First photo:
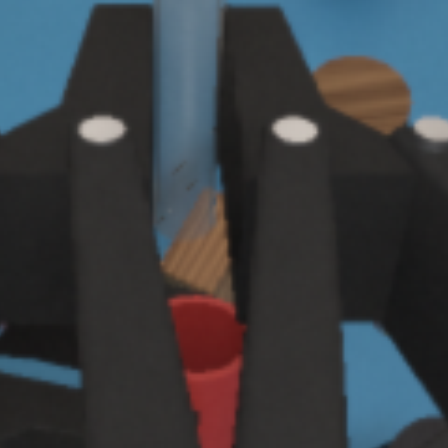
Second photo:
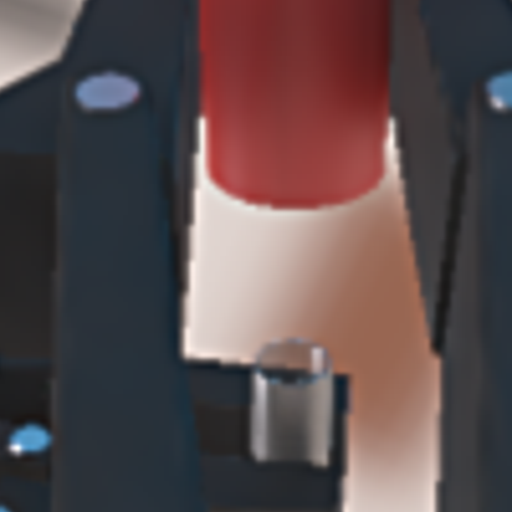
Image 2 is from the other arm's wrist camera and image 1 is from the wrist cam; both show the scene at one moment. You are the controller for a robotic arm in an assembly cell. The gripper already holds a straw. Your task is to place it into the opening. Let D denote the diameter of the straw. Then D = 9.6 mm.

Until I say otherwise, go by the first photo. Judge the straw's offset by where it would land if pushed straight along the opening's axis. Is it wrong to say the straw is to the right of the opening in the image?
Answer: Yes
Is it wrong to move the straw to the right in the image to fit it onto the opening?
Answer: No
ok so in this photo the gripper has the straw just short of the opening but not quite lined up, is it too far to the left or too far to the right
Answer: too far to the left
